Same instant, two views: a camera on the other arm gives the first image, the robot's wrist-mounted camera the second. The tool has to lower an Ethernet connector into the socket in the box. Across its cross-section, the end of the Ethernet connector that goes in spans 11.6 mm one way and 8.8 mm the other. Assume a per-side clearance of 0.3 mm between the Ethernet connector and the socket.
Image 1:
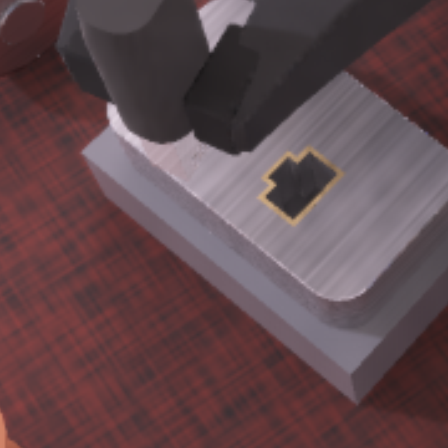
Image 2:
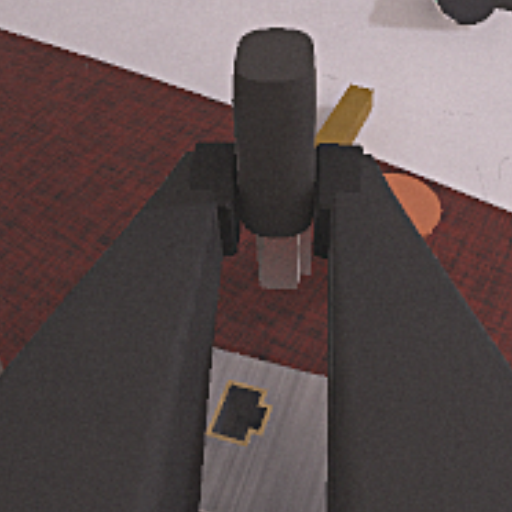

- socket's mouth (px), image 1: [301, 185]
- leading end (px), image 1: [188, 144]
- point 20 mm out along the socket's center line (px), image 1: [289, 134]
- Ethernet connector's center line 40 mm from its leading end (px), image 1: [133, 2]
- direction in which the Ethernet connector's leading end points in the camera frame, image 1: [-0.01, 0.36, 0.93]
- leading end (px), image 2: [280, 264]
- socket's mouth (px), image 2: [237, 412]
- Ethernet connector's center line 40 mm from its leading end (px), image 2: [275, 76]
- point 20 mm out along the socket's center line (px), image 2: [228, 363]
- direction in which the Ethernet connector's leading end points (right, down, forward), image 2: [-0.03, 0.67, 0.74]
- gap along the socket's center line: 33 mm
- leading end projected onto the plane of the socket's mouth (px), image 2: [284, 359]
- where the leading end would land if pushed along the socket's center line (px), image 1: [221, 227]
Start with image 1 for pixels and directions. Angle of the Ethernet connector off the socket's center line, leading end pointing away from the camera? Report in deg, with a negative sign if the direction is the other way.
0
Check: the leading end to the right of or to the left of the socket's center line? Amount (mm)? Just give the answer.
left, 16 mm
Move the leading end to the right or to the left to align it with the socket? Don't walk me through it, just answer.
right
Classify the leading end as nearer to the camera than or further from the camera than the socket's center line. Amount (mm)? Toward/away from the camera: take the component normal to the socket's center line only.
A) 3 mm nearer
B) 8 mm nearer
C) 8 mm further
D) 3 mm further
A
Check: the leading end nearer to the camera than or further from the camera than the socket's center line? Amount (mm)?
nearer, 3 mm
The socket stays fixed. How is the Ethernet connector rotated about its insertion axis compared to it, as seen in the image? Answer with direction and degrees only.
counterclockwise 15 degrees
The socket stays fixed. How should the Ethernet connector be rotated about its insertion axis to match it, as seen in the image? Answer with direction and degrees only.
clockwise 15 degrees
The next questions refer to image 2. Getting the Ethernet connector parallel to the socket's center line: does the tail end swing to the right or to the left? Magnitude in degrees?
0°
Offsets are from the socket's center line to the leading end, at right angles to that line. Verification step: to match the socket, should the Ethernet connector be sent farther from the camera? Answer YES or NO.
NO
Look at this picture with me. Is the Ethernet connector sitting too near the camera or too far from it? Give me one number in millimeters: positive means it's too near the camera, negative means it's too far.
-12 mm
